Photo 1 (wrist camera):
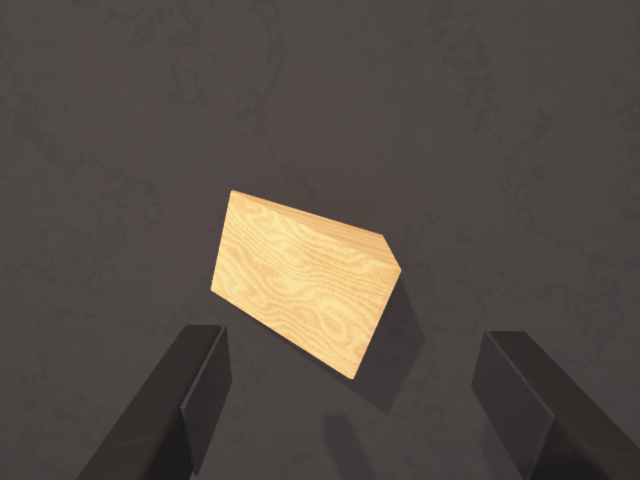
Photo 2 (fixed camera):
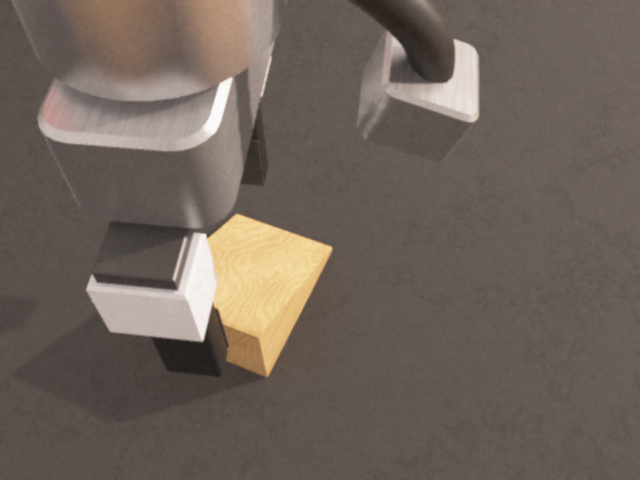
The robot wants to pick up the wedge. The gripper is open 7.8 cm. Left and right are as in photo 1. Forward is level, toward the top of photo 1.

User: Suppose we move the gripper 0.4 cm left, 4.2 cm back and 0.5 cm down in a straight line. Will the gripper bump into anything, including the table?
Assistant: No.
